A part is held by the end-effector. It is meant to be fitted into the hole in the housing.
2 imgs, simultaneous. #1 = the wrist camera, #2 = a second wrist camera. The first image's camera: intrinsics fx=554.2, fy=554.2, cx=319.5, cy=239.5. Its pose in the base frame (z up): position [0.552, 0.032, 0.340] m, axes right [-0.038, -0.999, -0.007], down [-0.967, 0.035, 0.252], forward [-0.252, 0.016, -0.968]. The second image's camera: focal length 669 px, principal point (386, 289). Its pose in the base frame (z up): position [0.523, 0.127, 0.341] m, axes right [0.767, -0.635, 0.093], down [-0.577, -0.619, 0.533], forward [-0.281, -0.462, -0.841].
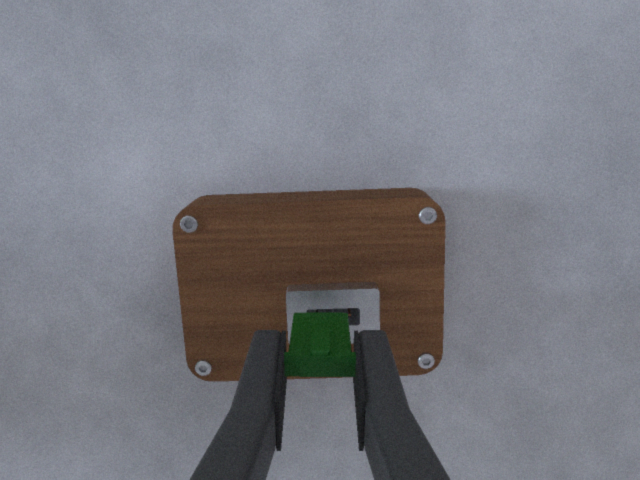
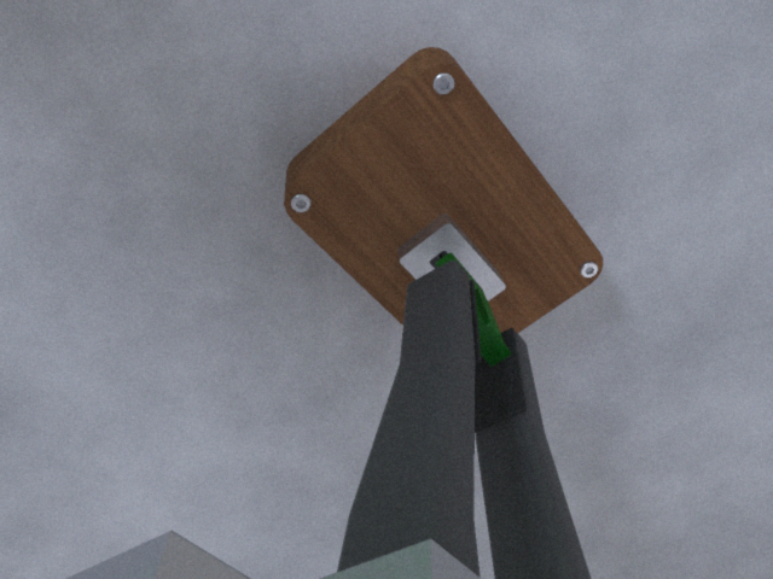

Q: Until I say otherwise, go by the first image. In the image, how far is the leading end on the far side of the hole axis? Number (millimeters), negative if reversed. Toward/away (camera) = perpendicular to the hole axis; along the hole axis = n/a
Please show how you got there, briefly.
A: The first image: leading end at (320, 320), hole at (333, 317)
The second image: leading end at (459, 276), hole at (453, 274)
Let g be the gap along the axis, d the offset away from the first image's camera, and s the offset to the right in the first image
s ≈ -3.7 mm
In the first image it looks 0.7 mm out along the axis: 0.38 g + 0.92 d + 0.03 s = 0.7
In the second image it looks 0.9 mm out along the axis: 0.54 g + 0.28 d + 0.79 s = 0.9
Solving: g = 8.4 mm, d = -2.6 mm
Answer: -2.6
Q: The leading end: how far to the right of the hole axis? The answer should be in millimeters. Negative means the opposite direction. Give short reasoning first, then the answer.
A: Leading end at (320, 320), hole at (333, 317)
Gap along the axis ≈ 8.5 mm
Pushed straight in, it lands at (320, 309)
Its miss has a component of 12.4 px to the left
Scale that way ≈ 3.31 px/mm
Offset = 12.4 / 3.31 = 3.7 mm
Answer: -3.7
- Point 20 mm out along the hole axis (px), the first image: (334, 346)
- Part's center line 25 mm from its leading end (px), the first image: (320, 360)
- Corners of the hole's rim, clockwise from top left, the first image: (306, 309), (359, 307), (360, 325), (307, 326)
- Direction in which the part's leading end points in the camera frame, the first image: [0.01, -0.25, 0.97]
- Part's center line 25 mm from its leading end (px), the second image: (479, 331)
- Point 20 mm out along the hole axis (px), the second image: (467, 315)
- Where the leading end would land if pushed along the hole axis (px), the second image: (453, 260)
